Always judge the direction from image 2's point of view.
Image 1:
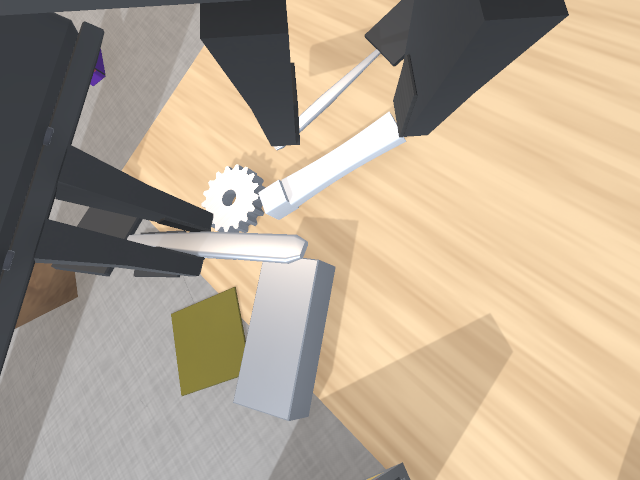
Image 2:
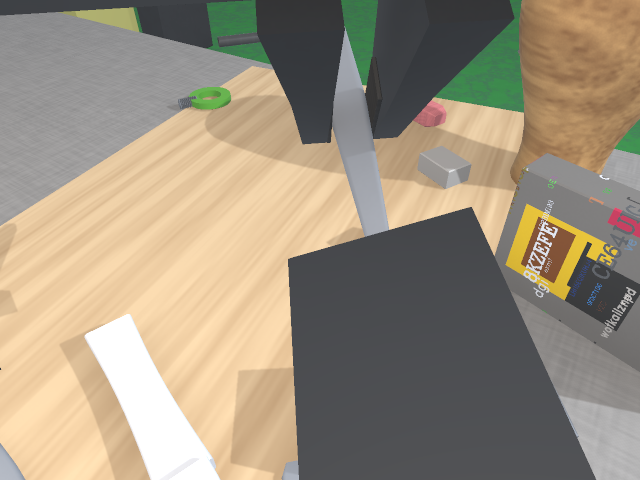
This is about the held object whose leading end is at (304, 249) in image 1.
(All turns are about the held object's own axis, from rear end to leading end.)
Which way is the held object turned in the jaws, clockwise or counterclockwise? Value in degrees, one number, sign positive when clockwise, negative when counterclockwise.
-17
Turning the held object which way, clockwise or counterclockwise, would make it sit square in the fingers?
clockwise
